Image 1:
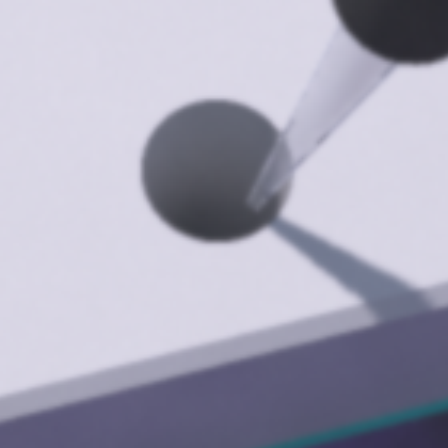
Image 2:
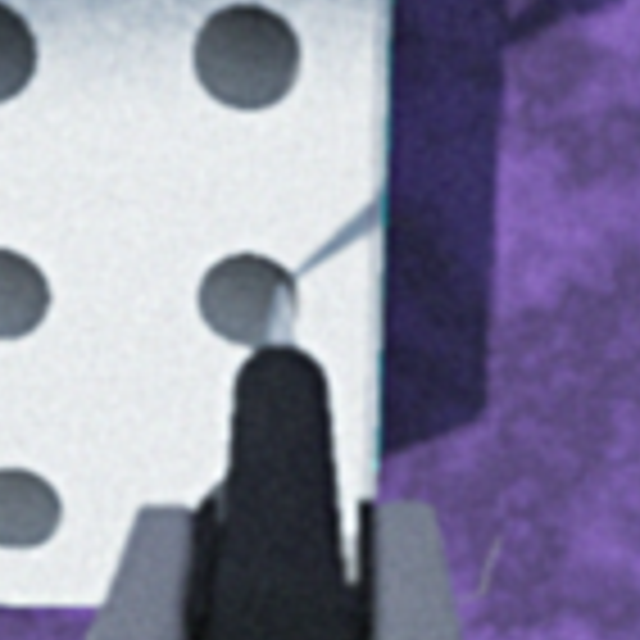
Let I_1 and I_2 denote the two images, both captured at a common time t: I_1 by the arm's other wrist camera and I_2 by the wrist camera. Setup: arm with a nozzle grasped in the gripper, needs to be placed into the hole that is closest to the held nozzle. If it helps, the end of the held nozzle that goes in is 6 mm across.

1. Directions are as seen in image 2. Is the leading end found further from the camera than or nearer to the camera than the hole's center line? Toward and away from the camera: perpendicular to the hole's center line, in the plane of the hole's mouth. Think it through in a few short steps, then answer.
Image 2: leading end at (280, 289), hole at (248, 300)
Image 1: leading end at (254, 202), hole at (217, 170)
Let g be the gap along the axis, d the offset away from image 2's camera, and s the offset to the right in image 2
s ≈ 3.8 mm
In image 2 it looks -1.9 mm out along the axis: 0.41 g + 0.91 d - 0.02 s = -1.9
In image 1 it looks -2.4 mm out along the axis: 0.35 g - 0.24 d - 0.91 s = -2.4
Solving: g = 1.3 mm, d = -2.6 mm
Answer: nearer
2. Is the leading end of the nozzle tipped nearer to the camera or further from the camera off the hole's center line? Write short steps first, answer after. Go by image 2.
Leading end at (280, 289)
50 mm back along its center line: (281, 413)
If it were straight, that would be at (258, 492)
The difference has a component of 77.3 px nearer to the camera
At about 8.88 px/mm, that's 77.3 / 8.88 = 8.7 mm
Its rear end leans asin(8.7 / 50) = 10° that way, so its leading end points further from the camera
Answer: further
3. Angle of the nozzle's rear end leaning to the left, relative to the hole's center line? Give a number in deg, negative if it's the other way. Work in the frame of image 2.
-1
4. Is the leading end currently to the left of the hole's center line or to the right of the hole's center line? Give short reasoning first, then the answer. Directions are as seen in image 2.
Leading end at (280, 289), hole at (248, 300)
Gap along the axis ≈ 1.2 mm
Pushed straight in, it lands at (281, 285)
Its miss has a component of 30.6 px to the right
Scale that way ≈ 8.08 px/mm
Offset = 30.6 / 8.08 = 3.8 mm
Answer: right
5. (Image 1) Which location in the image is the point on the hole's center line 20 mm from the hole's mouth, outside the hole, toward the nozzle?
(227, 81)
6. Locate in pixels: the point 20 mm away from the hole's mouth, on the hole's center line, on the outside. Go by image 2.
(238, 371)
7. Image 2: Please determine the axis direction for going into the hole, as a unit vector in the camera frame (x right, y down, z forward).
[0.00, -0.45, 0.89]
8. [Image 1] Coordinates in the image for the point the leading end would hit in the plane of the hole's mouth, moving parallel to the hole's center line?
(253, 207)
